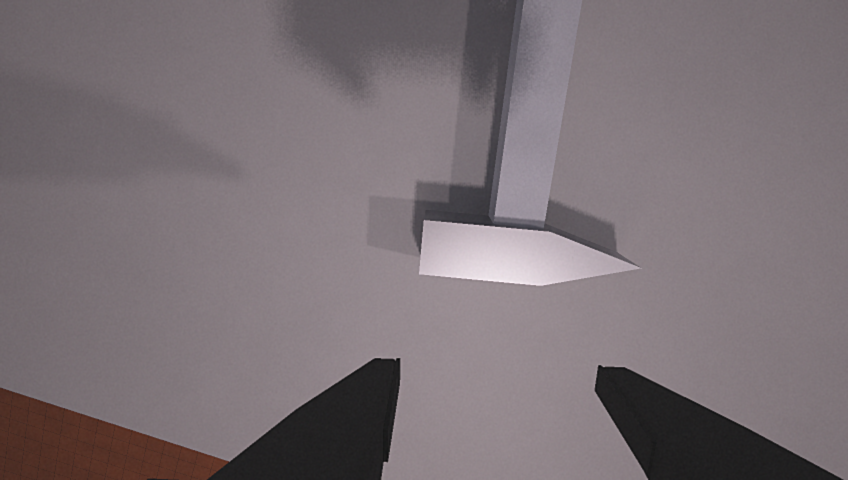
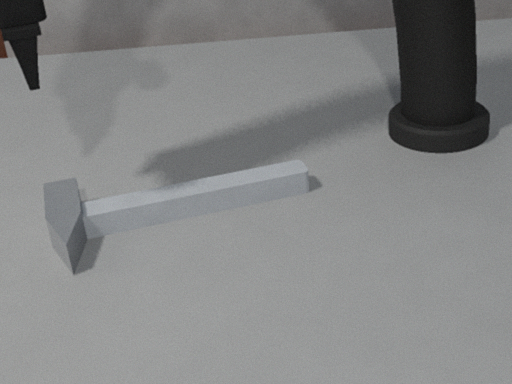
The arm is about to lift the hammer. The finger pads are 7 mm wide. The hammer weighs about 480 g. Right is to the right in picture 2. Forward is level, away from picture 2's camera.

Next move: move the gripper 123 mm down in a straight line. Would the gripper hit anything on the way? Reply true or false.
true
